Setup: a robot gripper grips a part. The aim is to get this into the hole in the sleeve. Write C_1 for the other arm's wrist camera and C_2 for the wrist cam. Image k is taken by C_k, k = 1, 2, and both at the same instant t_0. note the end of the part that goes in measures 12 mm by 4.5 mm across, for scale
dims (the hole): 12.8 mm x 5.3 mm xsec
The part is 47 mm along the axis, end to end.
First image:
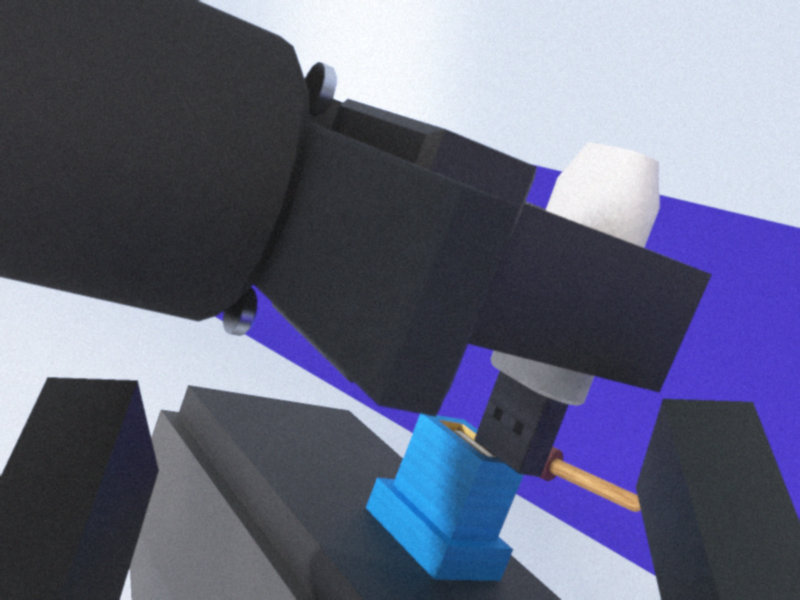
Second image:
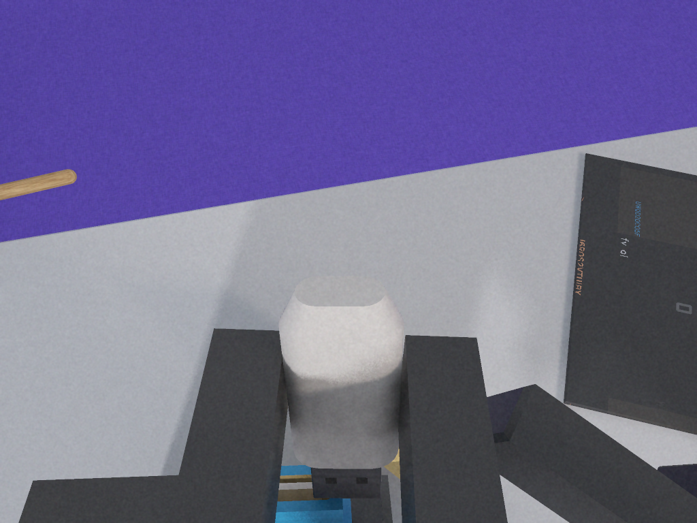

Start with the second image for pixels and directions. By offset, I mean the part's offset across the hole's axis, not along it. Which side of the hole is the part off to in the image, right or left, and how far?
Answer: Right, 9.4 mm
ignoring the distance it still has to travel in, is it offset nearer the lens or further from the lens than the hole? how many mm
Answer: nearer the lens, 1.2 mm
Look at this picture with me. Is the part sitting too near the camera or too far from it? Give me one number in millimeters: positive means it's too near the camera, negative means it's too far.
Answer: +1.2 mm
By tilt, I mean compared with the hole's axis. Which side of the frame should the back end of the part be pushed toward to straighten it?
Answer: Right
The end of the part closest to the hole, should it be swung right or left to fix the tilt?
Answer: It should be swung left.
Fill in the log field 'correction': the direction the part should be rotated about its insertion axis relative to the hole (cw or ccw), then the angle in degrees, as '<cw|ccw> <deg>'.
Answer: ccw 4
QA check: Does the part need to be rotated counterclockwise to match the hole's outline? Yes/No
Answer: Yes
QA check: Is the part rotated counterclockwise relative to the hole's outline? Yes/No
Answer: No
